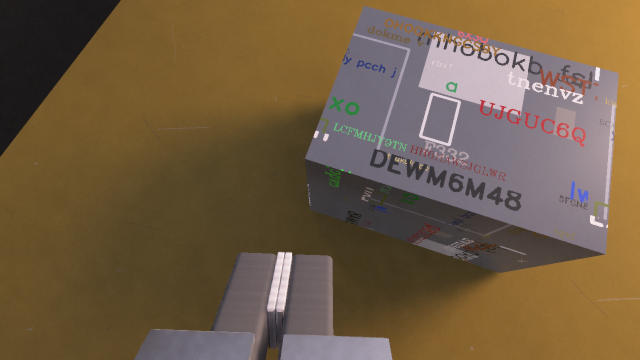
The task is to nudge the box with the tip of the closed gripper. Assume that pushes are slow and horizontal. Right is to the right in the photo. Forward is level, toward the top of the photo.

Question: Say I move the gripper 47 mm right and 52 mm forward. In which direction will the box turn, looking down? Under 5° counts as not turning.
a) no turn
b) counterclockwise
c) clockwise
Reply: c

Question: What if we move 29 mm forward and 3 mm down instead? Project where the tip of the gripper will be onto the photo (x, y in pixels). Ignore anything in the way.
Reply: (289, 179)

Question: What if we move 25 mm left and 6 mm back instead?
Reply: (197, 293)

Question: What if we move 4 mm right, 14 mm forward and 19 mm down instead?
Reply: (302, 235)

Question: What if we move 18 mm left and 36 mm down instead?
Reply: (247, 278)

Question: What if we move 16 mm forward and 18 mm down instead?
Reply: (291, 227)
